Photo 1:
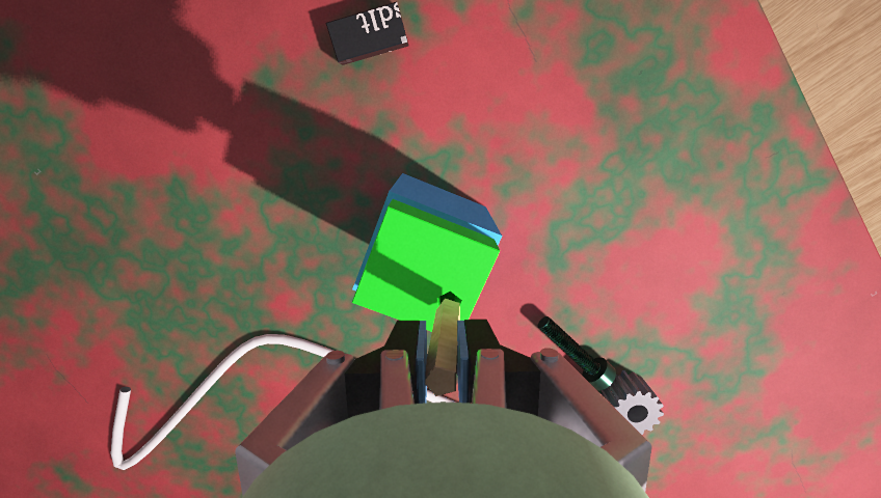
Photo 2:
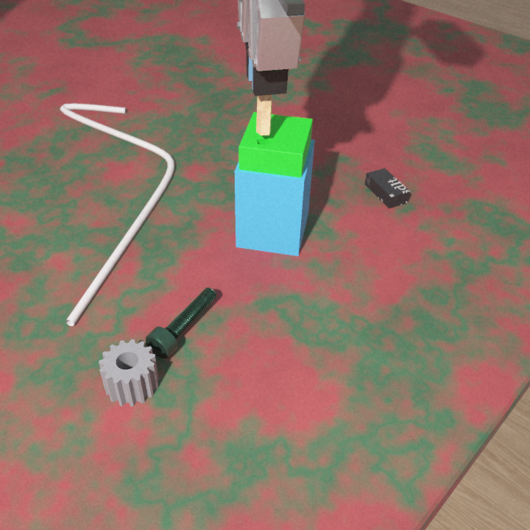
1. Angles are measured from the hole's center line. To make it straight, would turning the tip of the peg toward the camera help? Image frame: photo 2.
No
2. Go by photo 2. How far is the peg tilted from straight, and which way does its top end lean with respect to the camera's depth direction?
4 degrees, top end away from the camera
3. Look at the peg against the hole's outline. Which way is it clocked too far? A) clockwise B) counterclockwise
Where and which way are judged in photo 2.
B
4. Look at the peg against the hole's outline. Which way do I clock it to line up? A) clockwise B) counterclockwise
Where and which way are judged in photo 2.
A
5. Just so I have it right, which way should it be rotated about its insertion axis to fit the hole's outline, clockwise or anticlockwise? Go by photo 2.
Clockwise
